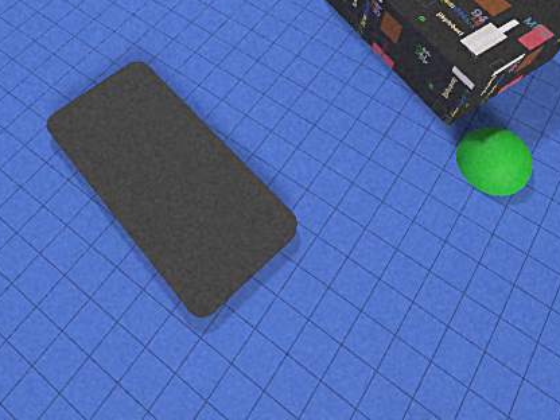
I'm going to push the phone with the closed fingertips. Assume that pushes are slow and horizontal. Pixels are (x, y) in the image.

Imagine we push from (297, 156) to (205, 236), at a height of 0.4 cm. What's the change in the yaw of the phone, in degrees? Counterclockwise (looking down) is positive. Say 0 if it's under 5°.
-28
